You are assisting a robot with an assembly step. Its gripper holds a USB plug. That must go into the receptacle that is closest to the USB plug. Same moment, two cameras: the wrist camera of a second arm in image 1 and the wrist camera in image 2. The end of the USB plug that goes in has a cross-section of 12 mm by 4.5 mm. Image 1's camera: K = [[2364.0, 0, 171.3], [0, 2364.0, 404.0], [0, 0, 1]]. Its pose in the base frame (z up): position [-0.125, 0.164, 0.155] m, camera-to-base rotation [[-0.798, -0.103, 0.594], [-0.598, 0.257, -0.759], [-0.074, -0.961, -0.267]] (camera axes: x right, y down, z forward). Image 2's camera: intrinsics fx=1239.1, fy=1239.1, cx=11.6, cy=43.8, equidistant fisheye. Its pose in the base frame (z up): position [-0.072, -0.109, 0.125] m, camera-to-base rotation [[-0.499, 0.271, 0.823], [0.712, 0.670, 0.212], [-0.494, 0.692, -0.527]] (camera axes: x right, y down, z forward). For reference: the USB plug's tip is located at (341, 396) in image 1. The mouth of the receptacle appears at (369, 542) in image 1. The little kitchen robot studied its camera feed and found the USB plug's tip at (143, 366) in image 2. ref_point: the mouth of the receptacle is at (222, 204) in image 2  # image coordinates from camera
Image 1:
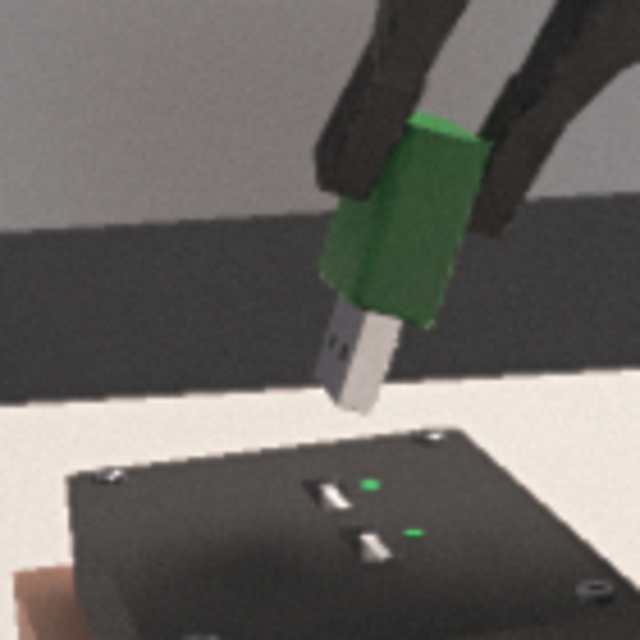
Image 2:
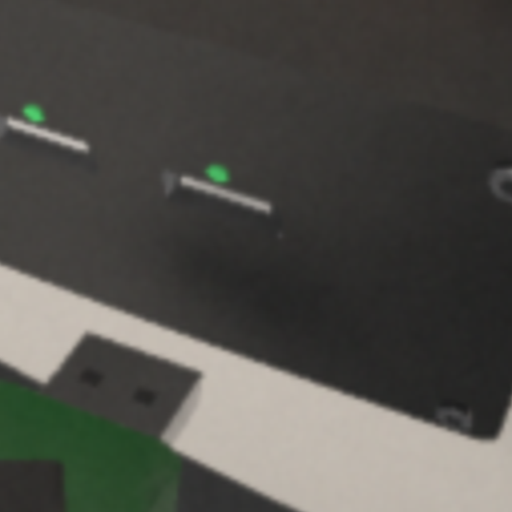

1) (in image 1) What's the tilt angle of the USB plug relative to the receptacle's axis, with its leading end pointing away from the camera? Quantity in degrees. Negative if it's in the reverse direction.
-3
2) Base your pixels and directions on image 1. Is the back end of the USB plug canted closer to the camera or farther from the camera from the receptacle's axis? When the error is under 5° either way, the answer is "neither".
neither
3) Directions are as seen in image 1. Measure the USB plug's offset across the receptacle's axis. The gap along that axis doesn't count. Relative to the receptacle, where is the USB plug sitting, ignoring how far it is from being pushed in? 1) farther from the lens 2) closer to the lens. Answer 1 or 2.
2
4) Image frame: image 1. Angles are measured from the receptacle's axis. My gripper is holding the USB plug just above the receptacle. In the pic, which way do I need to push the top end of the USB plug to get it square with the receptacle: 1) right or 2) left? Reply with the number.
2
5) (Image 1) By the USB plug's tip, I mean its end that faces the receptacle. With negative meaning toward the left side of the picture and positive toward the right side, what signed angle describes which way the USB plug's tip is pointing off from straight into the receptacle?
-21°
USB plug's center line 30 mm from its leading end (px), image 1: (420, 149)
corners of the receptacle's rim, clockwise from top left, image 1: (335, 528), (377, 523), (405, 555), (362, 561)
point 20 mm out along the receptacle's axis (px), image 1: (361, 379)
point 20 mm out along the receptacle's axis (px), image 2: (130, 370)
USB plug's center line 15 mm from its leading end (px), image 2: (67, 471)
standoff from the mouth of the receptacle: 18.2 mm
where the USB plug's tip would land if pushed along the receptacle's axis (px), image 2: (223, 218)
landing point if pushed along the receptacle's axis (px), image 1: (350, 544)
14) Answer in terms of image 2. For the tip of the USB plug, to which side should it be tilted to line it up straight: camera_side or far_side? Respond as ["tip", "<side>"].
["tip", "camera_side"]
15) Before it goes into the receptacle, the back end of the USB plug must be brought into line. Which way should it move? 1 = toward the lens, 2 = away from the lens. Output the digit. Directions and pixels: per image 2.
2
